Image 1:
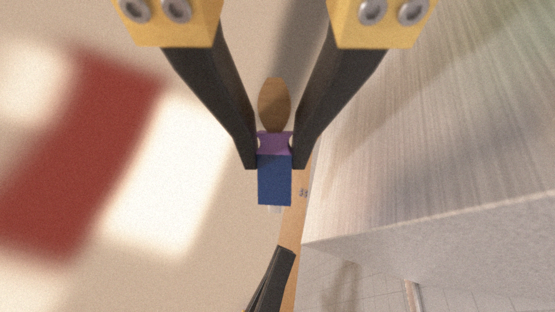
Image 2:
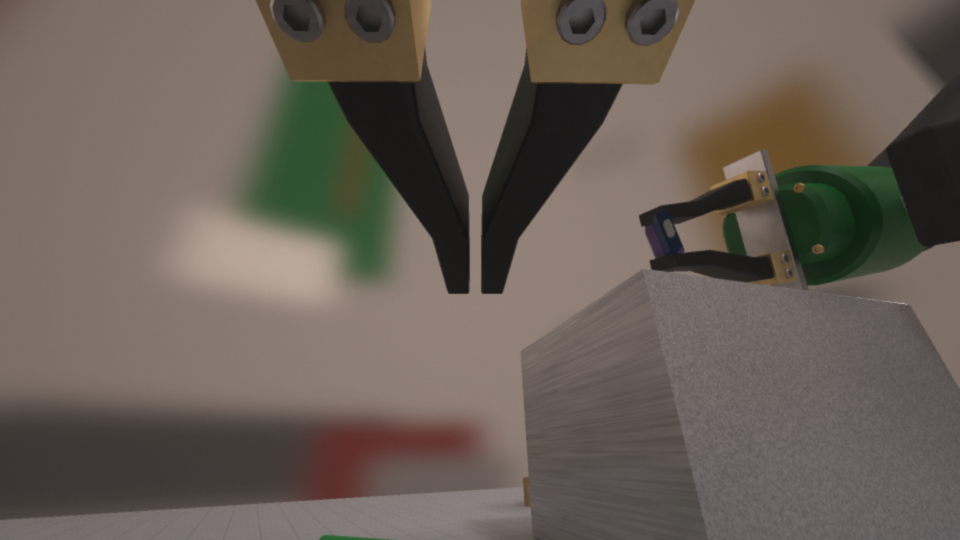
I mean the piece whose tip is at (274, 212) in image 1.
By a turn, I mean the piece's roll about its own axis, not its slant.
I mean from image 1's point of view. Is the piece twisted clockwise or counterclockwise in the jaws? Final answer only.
Clockwise
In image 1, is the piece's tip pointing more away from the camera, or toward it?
Away
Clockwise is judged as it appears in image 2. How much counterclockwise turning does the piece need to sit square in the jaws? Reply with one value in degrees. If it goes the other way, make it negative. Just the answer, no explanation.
-8
